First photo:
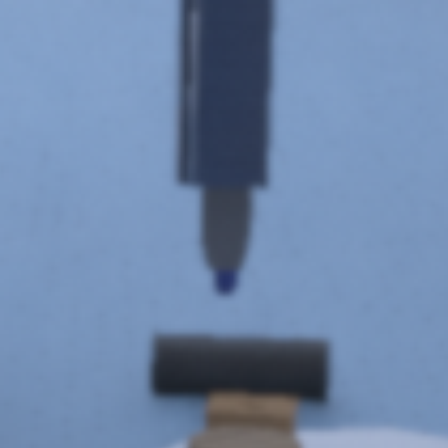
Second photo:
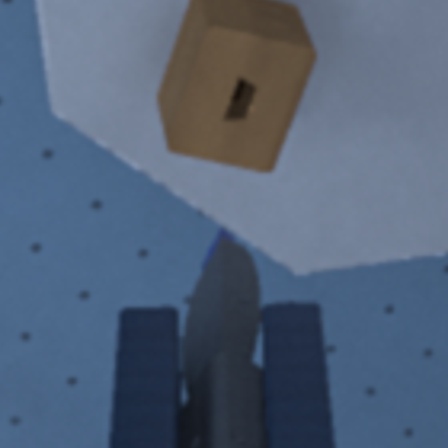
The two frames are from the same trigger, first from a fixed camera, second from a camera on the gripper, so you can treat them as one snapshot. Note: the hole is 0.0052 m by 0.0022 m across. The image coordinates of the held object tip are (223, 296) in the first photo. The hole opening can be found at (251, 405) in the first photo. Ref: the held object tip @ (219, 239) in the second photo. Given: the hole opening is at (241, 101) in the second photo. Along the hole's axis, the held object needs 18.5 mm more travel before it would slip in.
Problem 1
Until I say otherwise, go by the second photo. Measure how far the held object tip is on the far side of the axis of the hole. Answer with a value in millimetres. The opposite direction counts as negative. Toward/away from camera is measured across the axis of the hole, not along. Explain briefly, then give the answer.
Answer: The second photo: tip at (219, 239), hole at (241, 101)
The first photo: tip at (223, 296), hole at (251, 405)
Let g be the gap along the axis, d the offset away from the second photo's camera, and s the offset to the right in the second photo
s ≈ -5.7 mm
In the second photo it looks 11.9 mm out along the axis: 0.49 g + 0.87 d + 0.03 s = 11.9
In the first photo it looks 18.8 mm out along the axis: 0.97 g - 0.11 d - 0.23 s = 18.8
Solving: g = 18.4 mm, d = 3.5 mm
=> 3.5
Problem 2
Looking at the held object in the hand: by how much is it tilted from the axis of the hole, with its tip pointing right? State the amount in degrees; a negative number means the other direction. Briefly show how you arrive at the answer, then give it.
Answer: Tip at (219, 239)
30 mm back along its center line: (222, 435)
If it were straight, that would be at (269, 440)
The difference has a component of 43.8 px left
At about 12.53 px/mm, that's 43.8 / 12.53 = 3.5 mm
Its tail end leans asin(3.5 / 30) = 7° that way, so its tip points right
=> 7
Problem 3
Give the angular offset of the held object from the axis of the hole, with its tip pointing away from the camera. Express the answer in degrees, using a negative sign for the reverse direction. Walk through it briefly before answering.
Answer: If it were straight, the held object would be seen about 34° from end-on
It's seen about 31° from end-on
Its tail end leans 34 - 31 = 3° toward the camera, so its tip points away from the camera
=> 3
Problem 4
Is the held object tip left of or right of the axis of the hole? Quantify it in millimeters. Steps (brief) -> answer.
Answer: Tip at (219, 239), hole at (241, 101)
Gap along the axis ≈ 18.5 mm
Pushed straight in, it lands at (196, 143)
Its miss has a component of 54.7 px left
Scale that way ≈ 9.65 px/mm
Offset = 54.7 / 9.65 = 5.7 mm
=> left, 5.7 mm
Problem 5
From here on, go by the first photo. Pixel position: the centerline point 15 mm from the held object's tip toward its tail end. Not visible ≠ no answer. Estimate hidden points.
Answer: (226, 209)
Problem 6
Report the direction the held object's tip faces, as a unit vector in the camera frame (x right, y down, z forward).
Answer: [-0.01, 0.98, 0.21]
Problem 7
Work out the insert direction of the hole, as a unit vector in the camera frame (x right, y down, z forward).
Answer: [0.00, 0.94, 0.33]
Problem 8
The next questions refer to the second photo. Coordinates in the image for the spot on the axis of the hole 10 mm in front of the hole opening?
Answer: (256, 149)
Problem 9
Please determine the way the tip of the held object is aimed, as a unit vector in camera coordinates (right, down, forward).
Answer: [-0.03, -0.45, 0.89]
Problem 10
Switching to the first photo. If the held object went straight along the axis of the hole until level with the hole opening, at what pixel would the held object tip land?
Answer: (220, 399)
